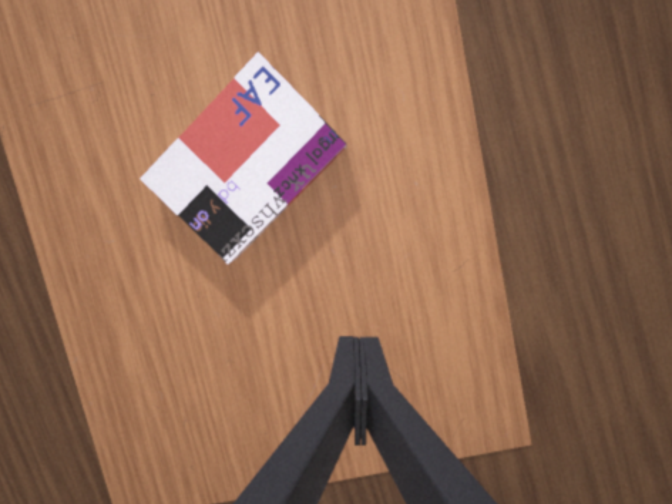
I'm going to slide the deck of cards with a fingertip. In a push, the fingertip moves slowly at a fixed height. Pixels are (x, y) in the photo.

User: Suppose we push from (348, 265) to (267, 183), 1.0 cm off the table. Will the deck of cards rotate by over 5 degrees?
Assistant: No.
